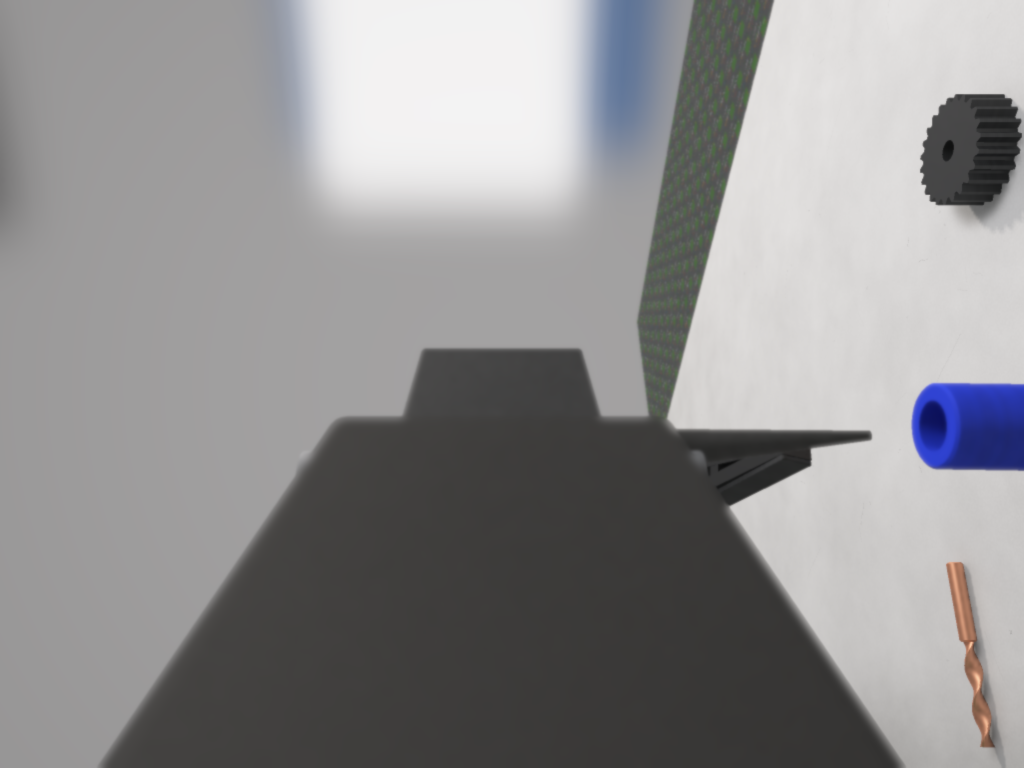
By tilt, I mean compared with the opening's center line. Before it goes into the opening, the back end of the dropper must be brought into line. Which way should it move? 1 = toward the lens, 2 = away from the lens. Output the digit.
1
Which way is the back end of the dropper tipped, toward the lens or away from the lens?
Away from the lens
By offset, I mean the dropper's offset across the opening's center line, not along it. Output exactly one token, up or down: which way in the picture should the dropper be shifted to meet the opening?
up
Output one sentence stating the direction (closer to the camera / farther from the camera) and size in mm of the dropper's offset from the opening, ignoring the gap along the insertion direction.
The dropper is 3 mm closer to the camera.
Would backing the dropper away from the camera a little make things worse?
No
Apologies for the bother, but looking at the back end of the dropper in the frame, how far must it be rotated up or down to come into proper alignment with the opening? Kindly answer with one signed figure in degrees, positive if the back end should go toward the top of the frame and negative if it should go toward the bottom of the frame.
+5°
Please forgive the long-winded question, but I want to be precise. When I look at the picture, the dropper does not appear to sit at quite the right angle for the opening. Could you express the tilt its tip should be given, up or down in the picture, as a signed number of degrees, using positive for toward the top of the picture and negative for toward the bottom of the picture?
-5°
